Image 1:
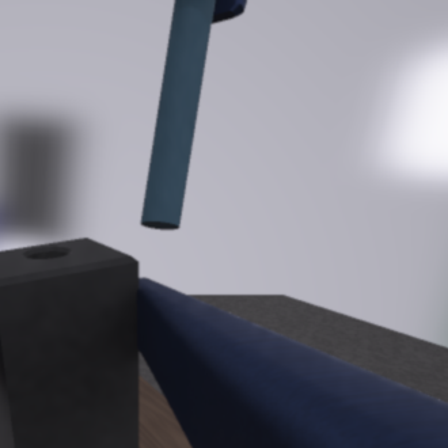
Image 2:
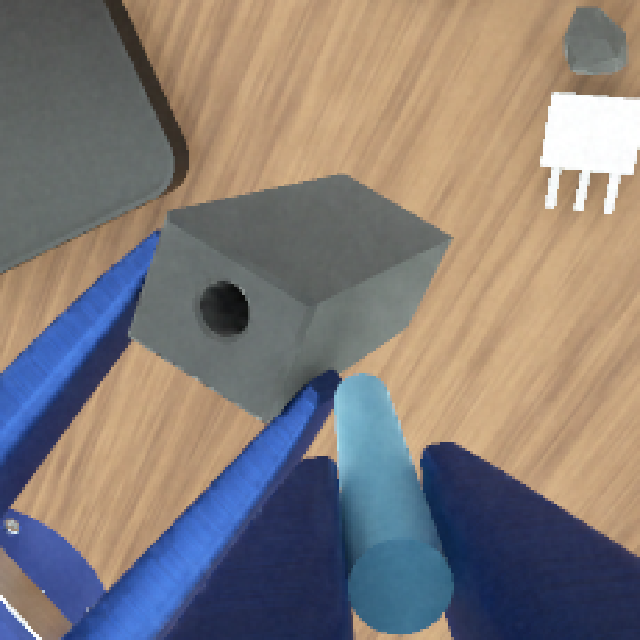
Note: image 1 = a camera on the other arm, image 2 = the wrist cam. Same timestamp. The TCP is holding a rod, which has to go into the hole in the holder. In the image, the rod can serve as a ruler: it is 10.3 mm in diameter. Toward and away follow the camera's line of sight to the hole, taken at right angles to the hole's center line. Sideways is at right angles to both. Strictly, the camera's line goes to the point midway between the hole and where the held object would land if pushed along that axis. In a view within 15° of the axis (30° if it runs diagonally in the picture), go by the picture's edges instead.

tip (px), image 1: (159, 225)
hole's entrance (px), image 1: (46, 252)
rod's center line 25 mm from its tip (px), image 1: (174, 131)
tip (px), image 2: (361, 401)
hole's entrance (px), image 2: (222, 310)
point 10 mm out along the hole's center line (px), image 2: (195, 321)
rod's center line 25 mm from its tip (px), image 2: (369, 435)
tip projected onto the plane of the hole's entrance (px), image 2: (366, 397)
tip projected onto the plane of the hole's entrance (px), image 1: (159, 234)

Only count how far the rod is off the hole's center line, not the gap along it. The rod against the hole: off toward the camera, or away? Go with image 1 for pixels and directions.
away

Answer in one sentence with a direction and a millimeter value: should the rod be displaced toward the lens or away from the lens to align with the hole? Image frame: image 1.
It should be displaced 14 mm toward the lens.

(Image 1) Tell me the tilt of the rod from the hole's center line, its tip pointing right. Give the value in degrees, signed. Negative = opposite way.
-10

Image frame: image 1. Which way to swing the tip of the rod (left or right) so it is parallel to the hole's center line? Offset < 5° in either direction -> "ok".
right

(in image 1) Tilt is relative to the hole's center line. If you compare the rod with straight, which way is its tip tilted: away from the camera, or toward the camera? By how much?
Toward the camera, 22 degrees

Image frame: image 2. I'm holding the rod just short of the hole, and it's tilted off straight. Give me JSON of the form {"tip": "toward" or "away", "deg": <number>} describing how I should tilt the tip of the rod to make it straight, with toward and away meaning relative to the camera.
{"tip": "toward", "deg": 23}

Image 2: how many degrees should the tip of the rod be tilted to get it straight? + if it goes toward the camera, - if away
+23°

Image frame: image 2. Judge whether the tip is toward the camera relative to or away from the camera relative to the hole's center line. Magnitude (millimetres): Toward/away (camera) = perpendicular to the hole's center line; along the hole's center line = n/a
18 mm toward

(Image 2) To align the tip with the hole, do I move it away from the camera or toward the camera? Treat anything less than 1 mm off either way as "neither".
away
